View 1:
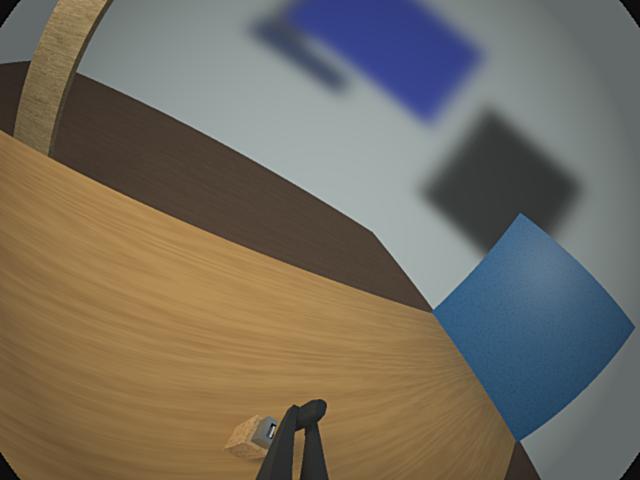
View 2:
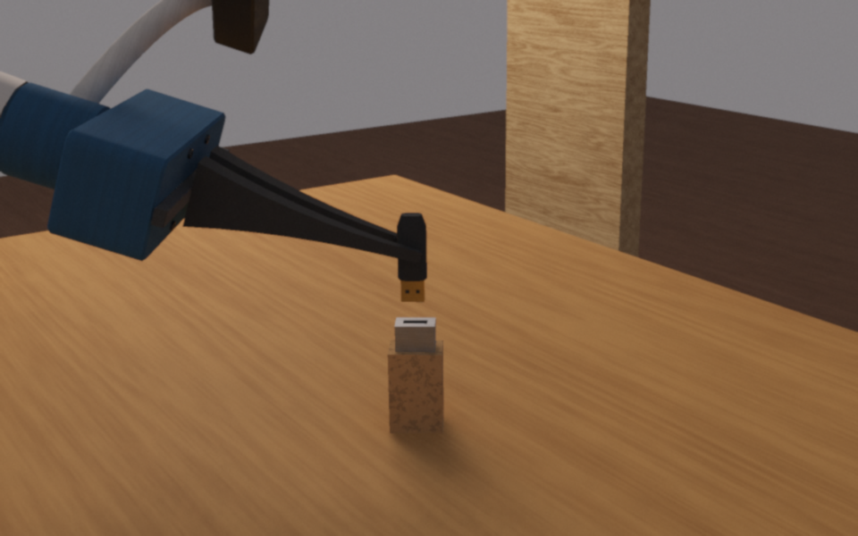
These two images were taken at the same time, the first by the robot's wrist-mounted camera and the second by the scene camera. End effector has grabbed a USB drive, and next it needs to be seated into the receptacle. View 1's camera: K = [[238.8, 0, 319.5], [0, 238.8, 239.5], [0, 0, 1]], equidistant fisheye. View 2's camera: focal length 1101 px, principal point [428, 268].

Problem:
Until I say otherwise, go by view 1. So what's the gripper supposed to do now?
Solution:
Shift the USB drive 1.2 mm further from the camera. Then push it straight in.
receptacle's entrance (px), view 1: [271, 431]
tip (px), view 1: [278, 428]
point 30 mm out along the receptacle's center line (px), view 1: [295, 420]
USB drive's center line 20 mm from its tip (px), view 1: [295, 420]
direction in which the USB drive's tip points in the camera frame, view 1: [-0.60, 0.73, 0.32]
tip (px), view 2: [412, 300]
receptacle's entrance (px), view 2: [415, 321]
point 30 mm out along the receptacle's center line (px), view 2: [414, 266]
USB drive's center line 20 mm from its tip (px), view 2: [412, 263]
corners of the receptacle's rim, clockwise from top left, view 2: [403, 320], [427, 320], [427, 323], [402, 323]
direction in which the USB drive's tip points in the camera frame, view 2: [0.01, 0.95, 0.31]
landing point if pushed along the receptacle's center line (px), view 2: [413, 321]
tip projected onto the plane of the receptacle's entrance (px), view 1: [270, 431]
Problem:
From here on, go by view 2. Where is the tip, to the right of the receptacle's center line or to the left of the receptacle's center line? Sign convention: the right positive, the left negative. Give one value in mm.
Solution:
-1.0
